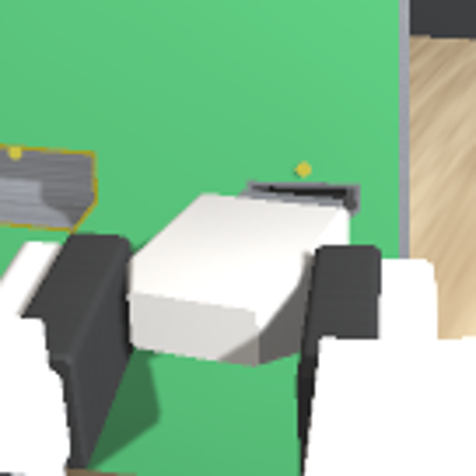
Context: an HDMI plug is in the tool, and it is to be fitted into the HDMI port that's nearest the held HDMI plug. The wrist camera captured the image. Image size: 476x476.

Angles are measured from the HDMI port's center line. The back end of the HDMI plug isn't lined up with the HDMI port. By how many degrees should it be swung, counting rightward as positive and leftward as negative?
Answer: +11°
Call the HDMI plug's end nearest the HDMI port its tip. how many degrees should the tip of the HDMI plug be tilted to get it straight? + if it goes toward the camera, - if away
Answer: -4°
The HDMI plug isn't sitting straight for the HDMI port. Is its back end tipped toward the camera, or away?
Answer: Away
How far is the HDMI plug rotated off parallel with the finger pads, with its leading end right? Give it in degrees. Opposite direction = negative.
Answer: 12
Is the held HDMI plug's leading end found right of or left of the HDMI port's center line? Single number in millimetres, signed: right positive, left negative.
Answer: -1.2
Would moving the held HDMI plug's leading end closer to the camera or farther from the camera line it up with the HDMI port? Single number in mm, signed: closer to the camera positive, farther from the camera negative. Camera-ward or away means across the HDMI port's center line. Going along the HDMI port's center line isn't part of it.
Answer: -1.8
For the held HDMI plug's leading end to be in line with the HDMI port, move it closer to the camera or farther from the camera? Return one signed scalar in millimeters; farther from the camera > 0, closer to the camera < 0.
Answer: 1.8
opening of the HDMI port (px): (304, 203)
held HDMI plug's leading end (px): (294, 209)
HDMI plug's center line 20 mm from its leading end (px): (246, 266)
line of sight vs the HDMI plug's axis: 28°
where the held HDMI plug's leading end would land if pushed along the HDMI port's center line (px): (298, 190)
